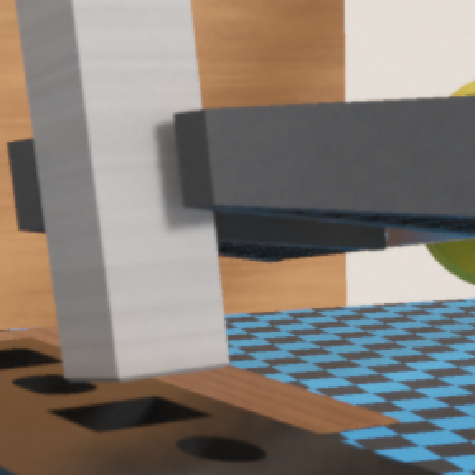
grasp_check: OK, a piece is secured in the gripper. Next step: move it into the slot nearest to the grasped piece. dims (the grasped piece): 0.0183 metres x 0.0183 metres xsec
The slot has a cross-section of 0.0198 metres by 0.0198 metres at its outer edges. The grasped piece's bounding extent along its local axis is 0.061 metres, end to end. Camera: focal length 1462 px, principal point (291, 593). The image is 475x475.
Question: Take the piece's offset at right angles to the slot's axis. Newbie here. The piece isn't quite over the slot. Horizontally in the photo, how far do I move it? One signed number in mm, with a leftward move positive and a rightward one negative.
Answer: +3 mm
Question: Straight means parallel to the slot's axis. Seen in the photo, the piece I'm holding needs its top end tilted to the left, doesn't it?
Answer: No
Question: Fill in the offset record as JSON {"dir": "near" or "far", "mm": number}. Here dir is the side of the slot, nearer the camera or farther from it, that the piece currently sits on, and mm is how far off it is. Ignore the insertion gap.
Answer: {"dir": "near", "mm": 7}
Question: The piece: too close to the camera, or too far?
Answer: Too close
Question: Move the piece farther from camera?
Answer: Yes
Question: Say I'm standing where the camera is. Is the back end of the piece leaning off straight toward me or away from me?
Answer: Away
